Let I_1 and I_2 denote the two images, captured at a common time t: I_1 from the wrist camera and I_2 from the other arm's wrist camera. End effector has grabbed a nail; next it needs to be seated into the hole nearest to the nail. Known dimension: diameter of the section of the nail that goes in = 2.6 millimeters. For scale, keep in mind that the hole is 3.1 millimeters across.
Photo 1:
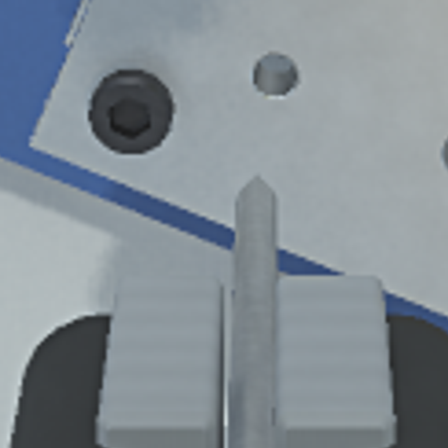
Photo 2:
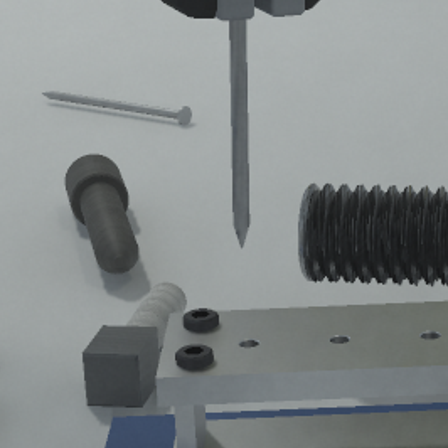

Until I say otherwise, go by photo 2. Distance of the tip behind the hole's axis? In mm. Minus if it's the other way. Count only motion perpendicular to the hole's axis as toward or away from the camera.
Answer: 0
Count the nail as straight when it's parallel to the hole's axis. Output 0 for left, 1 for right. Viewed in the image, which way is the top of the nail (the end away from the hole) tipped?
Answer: 1
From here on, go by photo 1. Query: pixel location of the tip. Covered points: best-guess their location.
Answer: [257, 176]
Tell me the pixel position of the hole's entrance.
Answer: [274, 76]
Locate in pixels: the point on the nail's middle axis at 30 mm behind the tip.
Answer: [252, 409]
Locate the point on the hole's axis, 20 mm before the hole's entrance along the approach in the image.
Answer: [259, 197]
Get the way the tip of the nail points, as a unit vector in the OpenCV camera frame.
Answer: [0.00, -0.25, 0.97]
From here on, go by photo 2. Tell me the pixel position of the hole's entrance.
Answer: [249, 343]
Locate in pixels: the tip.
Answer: [241, 247]
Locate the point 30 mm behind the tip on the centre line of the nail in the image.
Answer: [238, 56]
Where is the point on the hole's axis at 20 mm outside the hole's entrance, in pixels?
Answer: [241, 222]
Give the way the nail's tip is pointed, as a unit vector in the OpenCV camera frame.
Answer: [0.00, 0.96, 0.28]
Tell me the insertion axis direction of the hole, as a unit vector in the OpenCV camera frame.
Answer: [0.04, 0.95, 0.30]
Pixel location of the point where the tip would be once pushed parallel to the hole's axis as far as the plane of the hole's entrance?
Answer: [247, 344]
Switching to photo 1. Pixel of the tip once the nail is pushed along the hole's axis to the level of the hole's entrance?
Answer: [269, 81]
